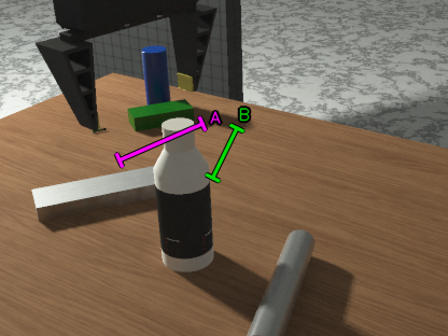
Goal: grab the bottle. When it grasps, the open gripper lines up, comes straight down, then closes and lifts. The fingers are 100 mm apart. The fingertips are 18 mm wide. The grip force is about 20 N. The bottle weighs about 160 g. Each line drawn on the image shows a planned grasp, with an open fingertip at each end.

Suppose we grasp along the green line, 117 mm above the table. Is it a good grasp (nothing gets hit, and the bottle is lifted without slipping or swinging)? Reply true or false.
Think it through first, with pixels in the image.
Open fingertips: (212, 177) and (236, 128)
Way in: clear.
Between the pads: nothing. They close 19 mm to the side of it.
Answer: false
